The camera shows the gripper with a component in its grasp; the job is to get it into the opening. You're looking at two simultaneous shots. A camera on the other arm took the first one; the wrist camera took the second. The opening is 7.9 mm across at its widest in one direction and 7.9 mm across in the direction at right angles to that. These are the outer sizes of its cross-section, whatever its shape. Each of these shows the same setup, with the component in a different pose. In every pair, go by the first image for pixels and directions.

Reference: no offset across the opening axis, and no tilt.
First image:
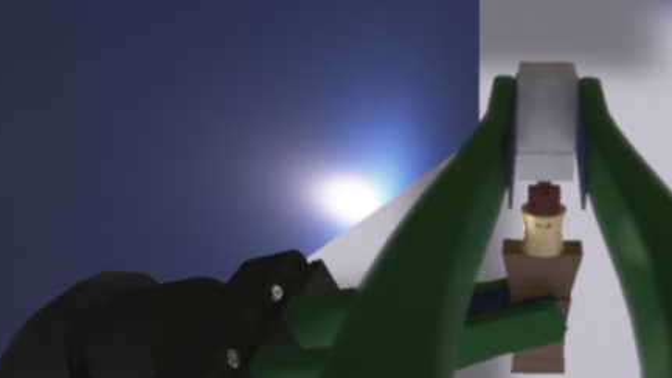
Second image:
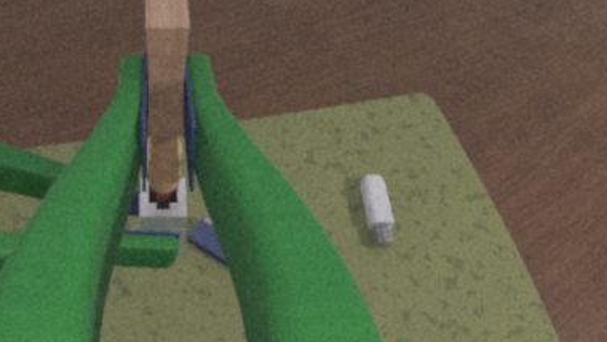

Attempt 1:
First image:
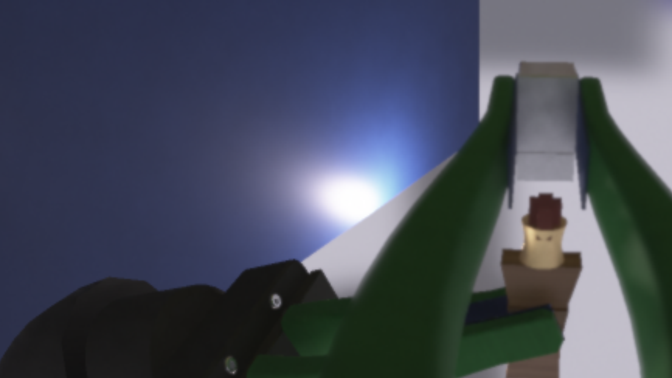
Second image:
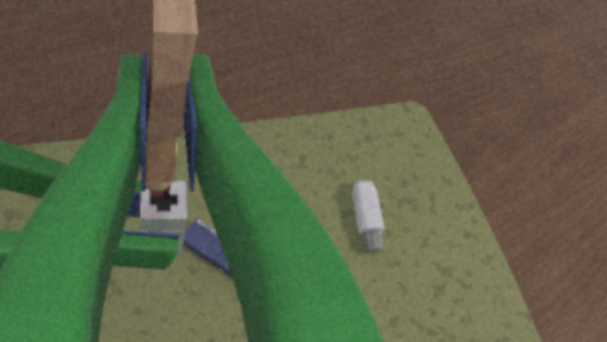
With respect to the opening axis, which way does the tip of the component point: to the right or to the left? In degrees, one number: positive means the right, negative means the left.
2
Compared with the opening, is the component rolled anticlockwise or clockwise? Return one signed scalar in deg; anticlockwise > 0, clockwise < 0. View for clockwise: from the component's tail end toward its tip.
1
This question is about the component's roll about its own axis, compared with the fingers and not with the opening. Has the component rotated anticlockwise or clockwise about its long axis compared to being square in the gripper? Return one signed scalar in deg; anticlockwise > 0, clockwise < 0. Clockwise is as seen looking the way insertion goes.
0
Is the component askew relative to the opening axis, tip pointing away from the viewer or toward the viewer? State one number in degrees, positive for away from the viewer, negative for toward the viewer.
-1

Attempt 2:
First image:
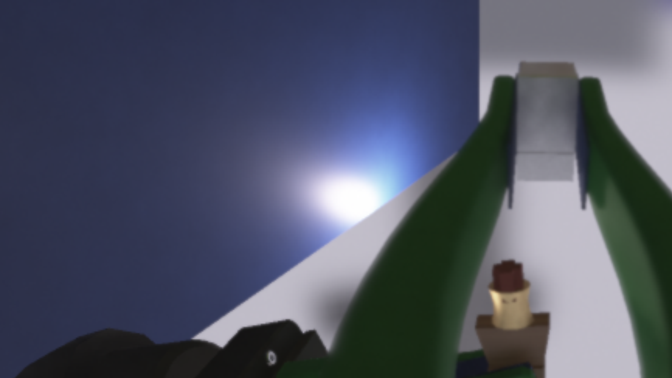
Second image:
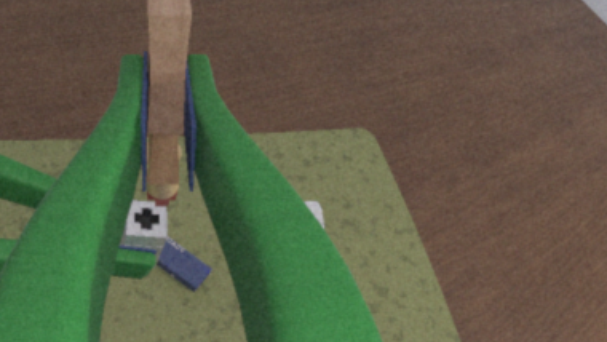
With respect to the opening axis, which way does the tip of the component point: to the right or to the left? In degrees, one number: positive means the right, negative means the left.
-5
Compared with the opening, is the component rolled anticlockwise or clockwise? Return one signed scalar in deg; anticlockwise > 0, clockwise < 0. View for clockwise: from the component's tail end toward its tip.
0
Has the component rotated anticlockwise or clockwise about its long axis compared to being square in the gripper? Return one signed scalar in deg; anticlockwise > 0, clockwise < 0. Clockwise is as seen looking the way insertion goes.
0
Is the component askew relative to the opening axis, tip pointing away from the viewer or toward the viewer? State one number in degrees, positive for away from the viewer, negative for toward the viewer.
9

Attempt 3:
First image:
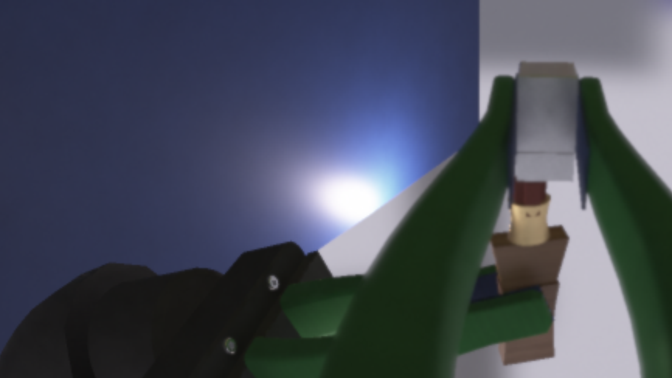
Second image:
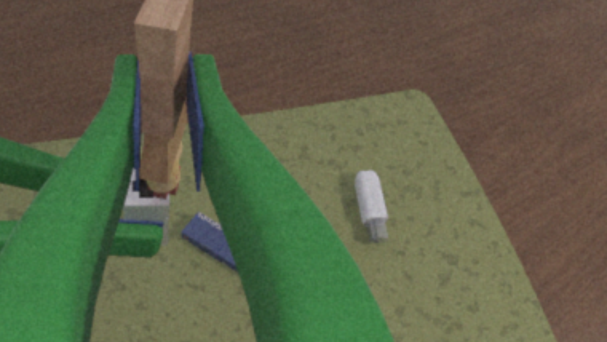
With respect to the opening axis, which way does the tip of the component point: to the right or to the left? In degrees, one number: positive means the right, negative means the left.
0
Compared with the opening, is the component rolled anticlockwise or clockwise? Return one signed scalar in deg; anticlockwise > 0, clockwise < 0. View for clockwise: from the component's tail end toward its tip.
-15
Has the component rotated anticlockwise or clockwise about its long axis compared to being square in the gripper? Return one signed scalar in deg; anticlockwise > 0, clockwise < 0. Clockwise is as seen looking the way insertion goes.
-15
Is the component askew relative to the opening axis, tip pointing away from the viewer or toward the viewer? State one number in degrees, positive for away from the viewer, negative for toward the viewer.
0
